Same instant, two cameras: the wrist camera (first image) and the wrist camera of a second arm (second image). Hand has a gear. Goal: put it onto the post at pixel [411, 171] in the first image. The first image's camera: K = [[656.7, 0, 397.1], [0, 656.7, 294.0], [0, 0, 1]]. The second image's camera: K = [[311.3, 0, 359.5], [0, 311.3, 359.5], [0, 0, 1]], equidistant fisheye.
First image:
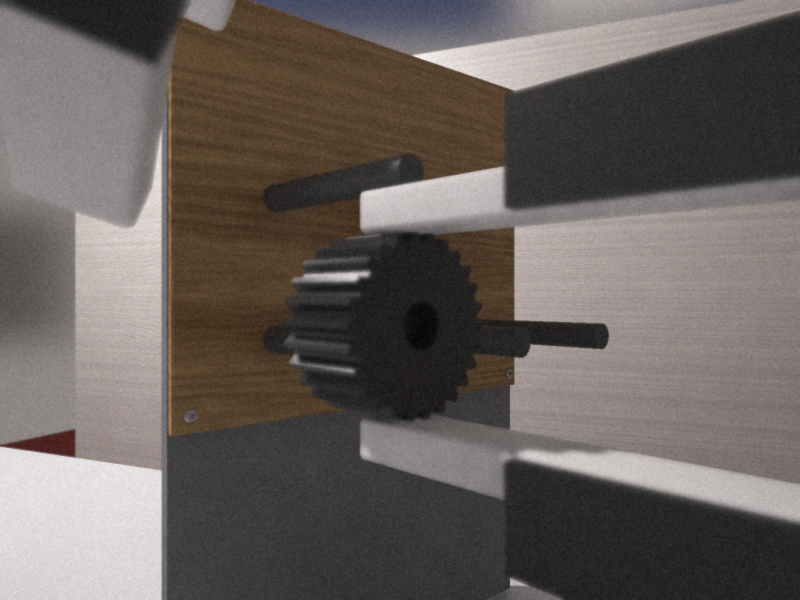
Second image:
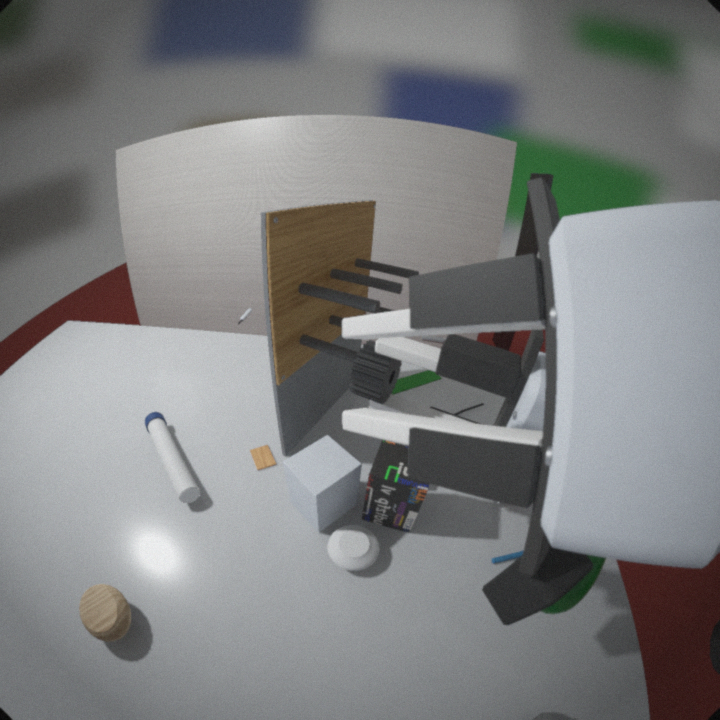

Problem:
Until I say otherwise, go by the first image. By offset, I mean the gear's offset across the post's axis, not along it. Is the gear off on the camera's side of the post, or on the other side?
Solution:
the camera's side

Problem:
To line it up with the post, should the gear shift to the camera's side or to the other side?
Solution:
the other side

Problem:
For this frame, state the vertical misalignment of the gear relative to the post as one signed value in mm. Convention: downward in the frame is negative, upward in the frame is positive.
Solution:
-36 mm
